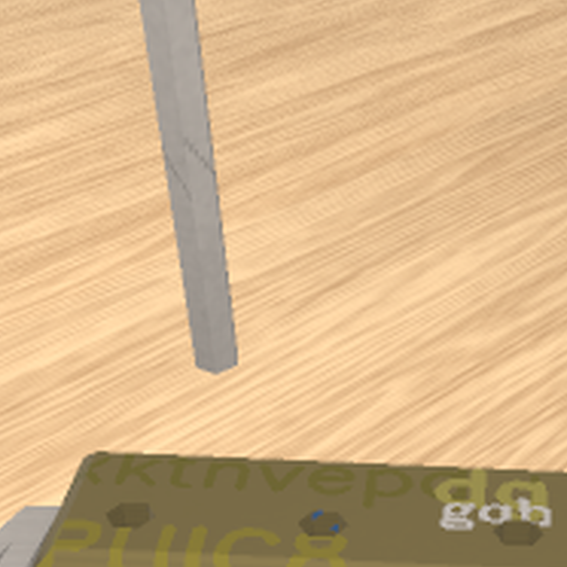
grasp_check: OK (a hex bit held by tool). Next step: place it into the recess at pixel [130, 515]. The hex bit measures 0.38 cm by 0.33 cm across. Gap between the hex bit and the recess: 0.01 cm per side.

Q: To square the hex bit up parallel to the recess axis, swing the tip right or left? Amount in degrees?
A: Left, 3°
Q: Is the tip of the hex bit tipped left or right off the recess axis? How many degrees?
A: Right, 3°
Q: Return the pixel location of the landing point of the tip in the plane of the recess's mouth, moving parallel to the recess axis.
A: (224, 460)
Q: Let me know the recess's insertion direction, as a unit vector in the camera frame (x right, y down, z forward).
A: [-0.01, 0.80, 0.60]
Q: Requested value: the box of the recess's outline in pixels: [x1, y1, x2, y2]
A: [106, 502, 154, 528]
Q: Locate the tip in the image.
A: (217, 360)
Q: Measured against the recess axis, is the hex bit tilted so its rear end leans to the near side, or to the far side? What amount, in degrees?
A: Near side, 14°
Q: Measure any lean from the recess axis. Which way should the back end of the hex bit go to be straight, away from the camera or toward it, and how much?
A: Away from the camera, 14 degrees.
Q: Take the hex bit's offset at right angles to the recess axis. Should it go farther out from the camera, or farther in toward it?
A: Farther in toward the camera, 7 mm.
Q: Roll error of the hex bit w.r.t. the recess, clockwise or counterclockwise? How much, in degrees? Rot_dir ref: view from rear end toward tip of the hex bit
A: Clockwise, 23°
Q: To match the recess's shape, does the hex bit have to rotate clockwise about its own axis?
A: No
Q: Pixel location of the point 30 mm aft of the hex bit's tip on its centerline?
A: (168, 6)
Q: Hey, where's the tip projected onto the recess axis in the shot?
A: (117, 412)
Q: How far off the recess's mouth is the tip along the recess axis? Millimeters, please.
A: 10 mm
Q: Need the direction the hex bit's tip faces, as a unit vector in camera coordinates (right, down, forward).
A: [0.00, 0.63, 0.77]
